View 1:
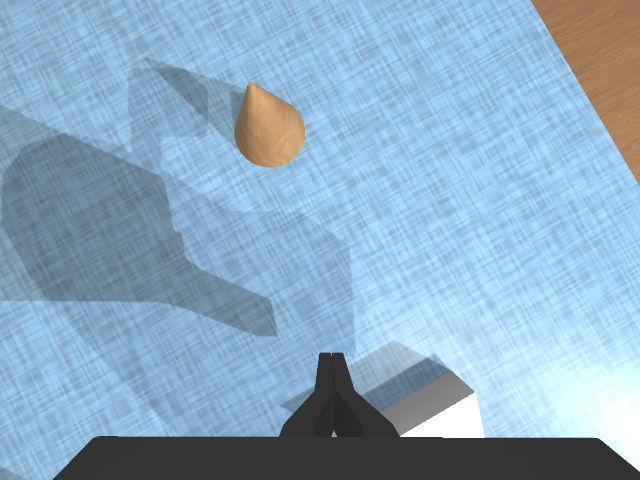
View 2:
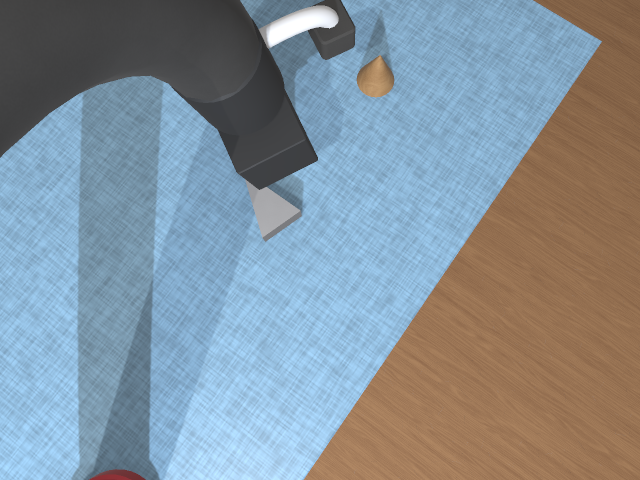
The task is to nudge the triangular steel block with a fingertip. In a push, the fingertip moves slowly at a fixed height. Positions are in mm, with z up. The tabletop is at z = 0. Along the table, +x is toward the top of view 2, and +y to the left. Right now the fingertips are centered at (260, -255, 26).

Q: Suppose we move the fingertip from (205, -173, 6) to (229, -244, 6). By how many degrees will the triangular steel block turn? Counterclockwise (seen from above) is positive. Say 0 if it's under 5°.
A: -45
